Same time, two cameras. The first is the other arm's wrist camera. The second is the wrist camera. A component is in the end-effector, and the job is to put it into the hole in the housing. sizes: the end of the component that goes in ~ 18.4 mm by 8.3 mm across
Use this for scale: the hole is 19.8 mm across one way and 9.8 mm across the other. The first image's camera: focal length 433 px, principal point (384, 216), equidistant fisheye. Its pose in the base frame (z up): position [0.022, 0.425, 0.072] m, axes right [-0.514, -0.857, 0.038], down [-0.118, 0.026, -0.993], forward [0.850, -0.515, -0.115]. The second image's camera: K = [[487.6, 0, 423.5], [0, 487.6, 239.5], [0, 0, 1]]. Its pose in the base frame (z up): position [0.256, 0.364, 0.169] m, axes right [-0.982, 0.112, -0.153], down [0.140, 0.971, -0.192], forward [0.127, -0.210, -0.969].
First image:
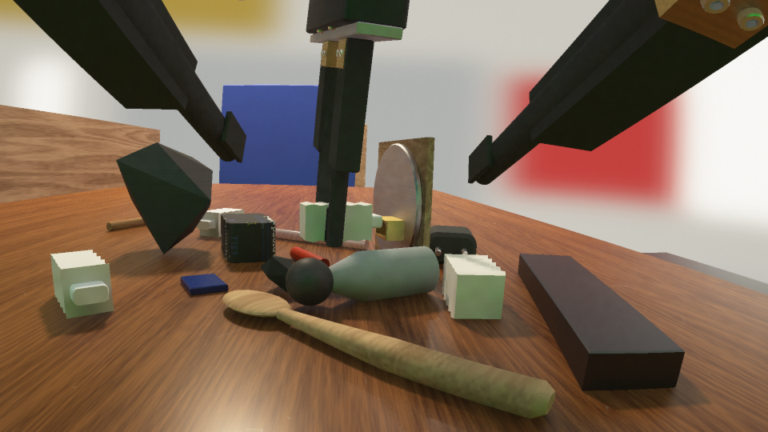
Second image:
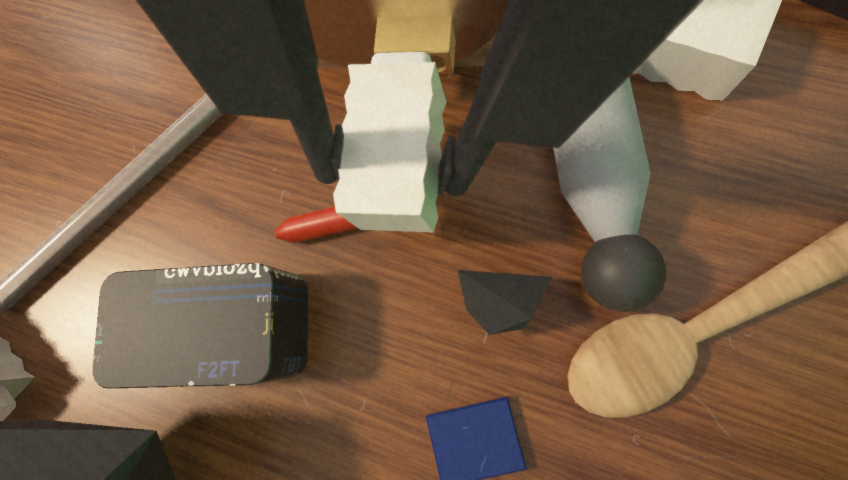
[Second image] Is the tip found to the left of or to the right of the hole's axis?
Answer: left

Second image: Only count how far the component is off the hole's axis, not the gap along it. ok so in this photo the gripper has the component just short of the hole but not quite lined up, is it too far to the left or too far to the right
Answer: too far to the left

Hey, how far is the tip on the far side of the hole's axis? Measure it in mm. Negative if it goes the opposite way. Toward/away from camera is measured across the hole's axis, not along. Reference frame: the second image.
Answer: -4.0

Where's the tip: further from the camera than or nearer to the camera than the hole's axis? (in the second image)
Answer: nearer

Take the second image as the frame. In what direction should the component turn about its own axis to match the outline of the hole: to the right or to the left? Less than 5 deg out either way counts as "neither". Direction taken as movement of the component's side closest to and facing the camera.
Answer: neither

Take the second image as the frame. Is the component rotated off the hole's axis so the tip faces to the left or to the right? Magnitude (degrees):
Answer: 0 deg

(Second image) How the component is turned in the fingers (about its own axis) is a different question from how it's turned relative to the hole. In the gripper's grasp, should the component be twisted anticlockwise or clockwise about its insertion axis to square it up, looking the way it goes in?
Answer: Clockwise

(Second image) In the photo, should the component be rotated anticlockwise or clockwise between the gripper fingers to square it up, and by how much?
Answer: It should be rotated 15° clockwise between the fingers.
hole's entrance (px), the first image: (380, 228)
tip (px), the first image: (377, 220)
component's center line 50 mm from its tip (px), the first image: (305, 221)
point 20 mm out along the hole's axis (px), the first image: (352, 228)
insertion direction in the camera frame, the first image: [0.94, 0.00, 0.35]
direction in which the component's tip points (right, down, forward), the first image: [0.94, 0.00, 0.35]
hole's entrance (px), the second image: (414, 64)
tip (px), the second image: (402, 59)
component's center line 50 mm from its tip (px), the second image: (388, 216)
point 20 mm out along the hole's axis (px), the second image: (409, 123)
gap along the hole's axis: 1.2 mm
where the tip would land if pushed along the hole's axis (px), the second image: (402, 56)
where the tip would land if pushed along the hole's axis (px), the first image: (379, 220)

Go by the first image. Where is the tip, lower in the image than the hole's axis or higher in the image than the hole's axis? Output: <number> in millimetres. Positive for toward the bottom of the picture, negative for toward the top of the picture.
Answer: -5.1
